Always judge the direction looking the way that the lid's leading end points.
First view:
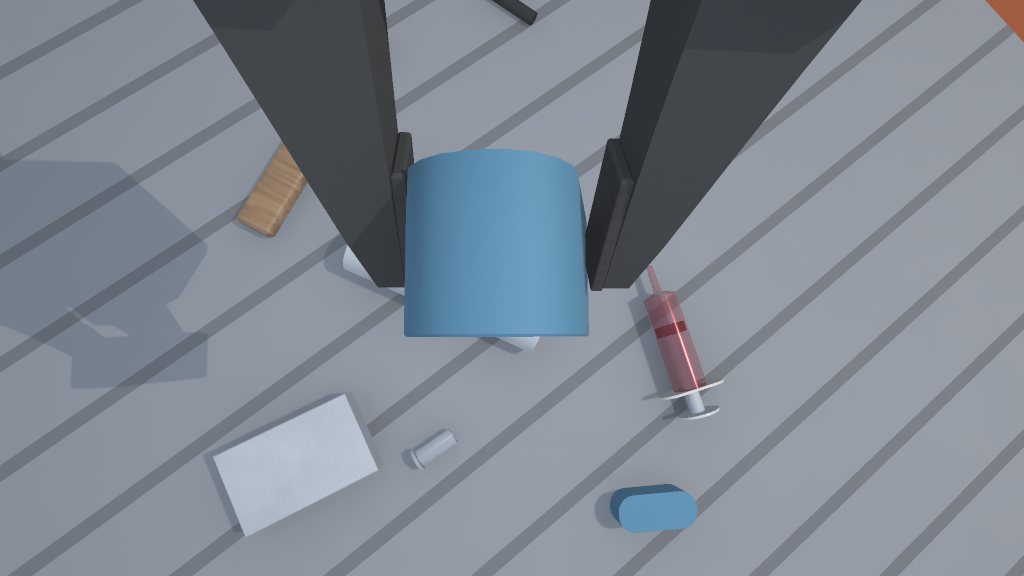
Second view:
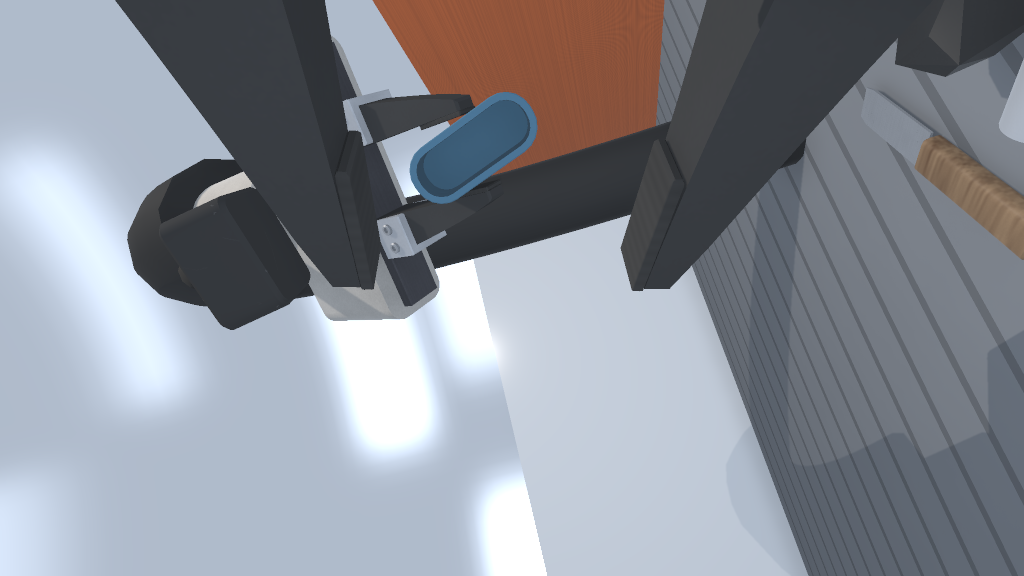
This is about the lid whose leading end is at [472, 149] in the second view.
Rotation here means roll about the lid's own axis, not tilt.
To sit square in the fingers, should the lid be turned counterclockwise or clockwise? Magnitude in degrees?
Counterclockwise, 15°

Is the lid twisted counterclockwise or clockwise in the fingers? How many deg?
Clockwise, 15°
